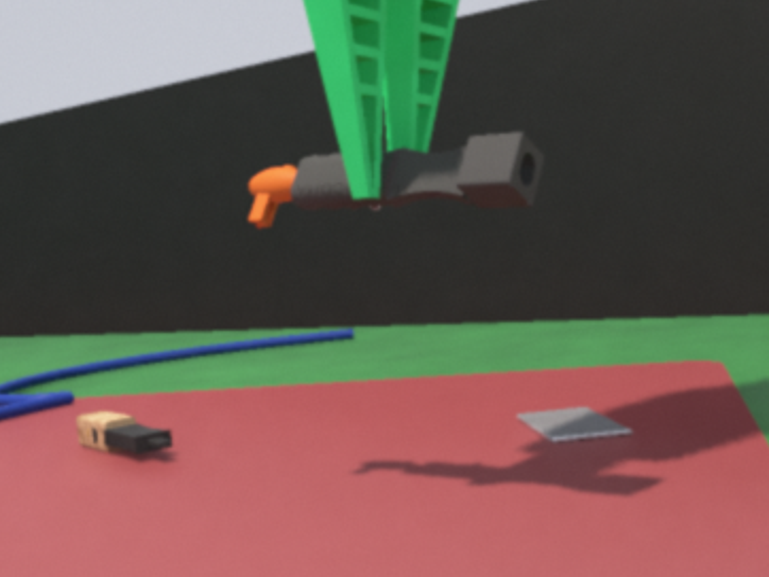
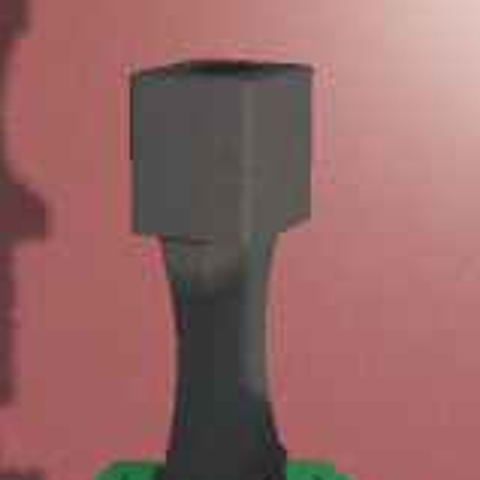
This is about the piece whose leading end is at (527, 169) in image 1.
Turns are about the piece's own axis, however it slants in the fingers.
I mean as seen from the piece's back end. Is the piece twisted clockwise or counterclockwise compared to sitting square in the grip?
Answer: counterclockwise
